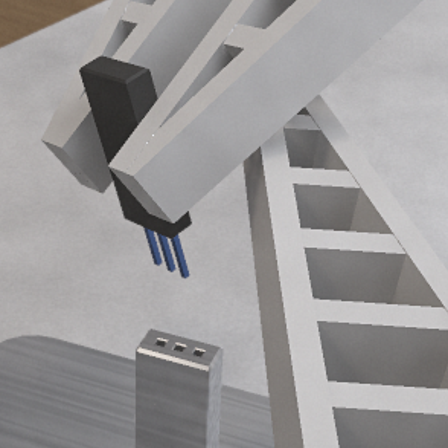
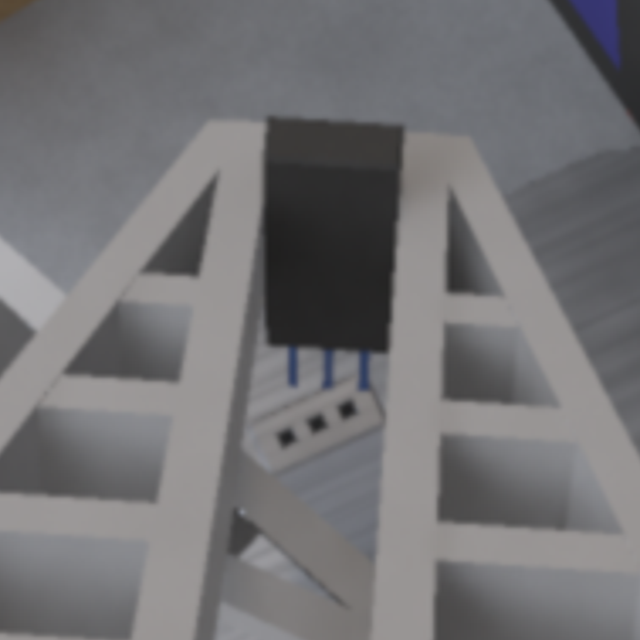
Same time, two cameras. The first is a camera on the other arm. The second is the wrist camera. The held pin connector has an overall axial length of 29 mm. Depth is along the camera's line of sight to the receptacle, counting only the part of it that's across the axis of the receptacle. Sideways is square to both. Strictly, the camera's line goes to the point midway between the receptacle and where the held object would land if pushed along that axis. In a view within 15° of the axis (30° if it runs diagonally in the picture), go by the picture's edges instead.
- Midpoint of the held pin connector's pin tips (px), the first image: [171, 269]
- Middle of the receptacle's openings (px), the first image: [179, 347]
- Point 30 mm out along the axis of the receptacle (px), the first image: [185, 135]
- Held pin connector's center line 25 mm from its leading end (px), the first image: [121, 95]
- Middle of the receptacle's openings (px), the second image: [317, 423]
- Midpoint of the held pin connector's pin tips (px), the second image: [328, 384]
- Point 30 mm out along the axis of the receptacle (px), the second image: [248, 270]
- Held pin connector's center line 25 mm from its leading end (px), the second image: [333, 175]
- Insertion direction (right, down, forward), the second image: [0.13, 0.33, 0.93]
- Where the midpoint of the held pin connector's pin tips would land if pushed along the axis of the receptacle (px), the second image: [347, 430]
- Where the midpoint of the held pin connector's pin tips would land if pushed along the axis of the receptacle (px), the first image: [170, 336]
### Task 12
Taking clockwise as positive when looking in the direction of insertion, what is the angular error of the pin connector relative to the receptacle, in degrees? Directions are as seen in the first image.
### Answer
26°
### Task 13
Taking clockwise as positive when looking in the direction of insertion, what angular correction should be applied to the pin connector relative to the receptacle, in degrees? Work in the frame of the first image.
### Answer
-26°
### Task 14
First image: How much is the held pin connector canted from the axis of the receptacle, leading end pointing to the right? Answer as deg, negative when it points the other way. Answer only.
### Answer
14
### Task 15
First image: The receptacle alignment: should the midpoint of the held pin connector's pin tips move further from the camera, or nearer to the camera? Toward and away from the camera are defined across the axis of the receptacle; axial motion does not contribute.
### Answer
Nearer
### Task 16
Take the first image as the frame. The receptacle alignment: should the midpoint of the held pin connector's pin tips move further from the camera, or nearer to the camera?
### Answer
Nearer
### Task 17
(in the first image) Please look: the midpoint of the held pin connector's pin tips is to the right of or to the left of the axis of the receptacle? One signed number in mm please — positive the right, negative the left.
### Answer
-1.2
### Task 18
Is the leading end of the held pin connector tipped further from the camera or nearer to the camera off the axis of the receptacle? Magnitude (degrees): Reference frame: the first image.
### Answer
Further, 2 degrees
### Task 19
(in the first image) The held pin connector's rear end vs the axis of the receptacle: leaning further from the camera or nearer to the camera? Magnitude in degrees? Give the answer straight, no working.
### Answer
Nearer, 2 degrees
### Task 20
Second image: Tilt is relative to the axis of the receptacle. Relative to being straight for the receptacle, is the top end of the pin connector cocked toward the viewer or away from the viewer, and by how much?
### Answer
Away from the viewer, 8°
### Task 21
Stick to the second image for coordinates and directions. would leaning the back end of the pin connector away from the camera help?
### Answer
no
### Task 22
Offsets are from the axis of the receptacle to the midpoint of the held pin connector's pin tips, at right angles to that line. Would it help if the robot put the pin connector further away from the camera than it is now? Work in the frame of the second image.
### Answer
Yes
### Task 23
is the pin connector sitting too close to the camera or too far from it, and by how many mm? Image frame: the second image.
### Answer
too close to the camera, 1.6 mm
